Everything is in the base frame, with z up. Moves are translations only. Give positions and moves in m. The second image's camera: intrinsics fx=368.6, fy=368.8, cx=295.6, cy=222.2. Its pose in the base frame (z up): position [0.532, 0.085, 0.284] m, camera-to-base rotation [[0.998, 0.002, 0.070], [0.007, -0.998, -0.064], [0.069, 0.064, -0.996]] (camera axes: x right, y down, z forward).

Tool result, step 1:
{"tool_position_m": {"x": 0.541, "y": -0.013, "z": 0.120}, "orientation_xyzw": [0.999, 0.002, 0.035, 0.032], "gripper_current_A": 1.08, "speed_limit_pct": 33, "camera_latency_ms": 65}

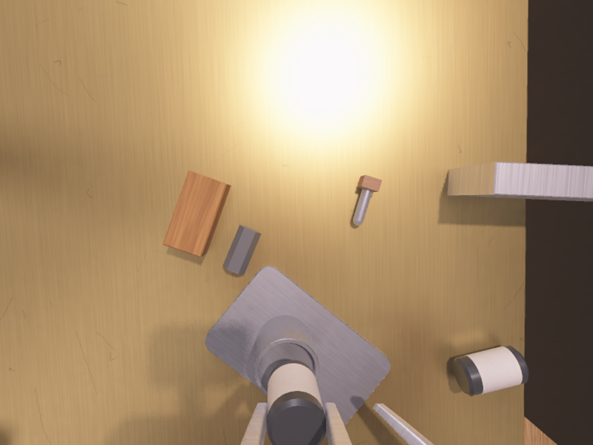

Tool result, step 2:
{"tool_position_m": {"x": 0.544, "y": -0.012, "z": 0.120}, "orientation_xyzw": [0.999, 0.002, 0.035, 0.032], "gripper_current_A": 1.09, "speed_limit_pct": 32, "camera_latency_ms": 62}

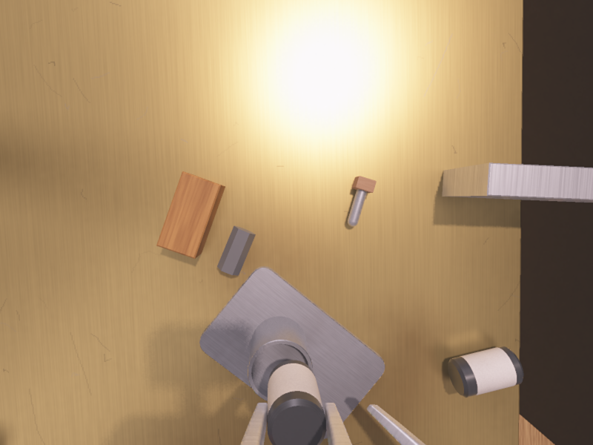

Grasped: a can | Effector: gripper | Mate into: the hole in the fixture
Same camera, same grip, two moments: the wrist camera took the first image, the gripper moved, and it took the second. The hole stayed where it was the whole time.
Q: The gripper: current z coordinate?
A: 0.120 m
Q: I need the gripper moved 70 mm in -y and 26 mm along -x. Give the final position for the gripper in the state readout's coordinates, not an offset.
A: {"x": 0.518, "y": -0.082, "z": 0.120}
